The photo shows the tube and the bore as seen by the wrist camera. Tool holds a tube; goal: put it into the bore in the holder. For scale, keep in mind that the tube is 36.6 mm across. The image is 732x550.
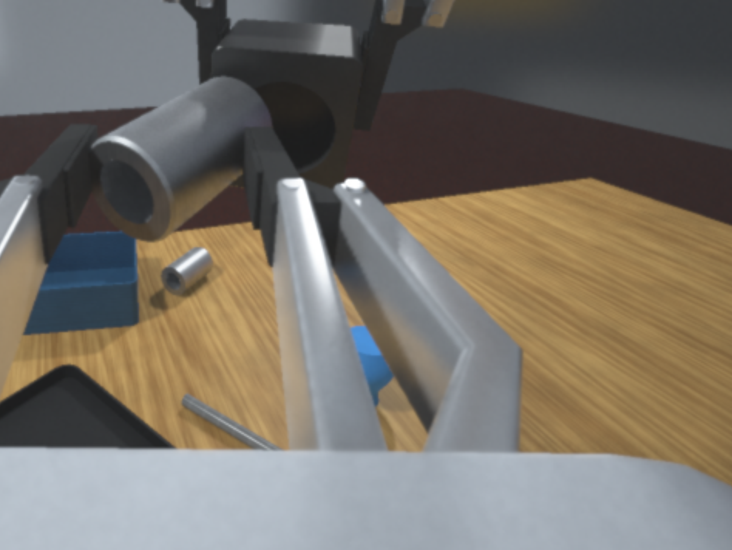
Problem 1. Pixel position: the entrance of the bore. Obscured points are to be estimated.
(282, 130)
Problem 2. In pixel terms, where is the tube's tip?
(230, 121)
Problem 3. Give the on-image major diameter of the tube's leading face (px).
93 px
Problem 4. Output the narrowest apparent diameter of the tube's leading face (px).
71 px
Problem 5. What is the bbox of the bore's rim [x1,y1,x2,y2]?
[231, 82, 335, 175]
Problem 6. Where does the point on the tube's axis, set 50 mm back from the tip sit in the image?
(146, 178)
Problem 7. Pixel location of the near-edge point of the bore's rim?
(299, 84)
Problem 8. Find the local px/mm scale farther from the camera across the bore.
2.2
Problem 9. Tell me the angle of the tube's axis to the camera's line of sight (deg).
40°
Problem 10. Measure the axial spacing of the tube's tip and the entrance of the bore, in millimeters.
8.3 mm
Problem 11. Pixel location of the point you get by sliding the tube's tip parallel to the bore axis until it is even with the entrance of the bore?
(234, 113)
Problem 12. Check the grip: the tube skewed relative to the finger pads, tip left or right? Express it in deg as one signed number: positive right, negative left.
+35
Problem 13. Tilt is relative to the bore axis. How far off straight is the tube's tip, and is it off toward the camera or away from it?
7°, toward the camera
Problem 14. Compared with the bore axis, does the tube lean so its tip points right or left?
right
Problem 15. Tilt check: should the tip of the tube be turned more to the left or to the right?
left
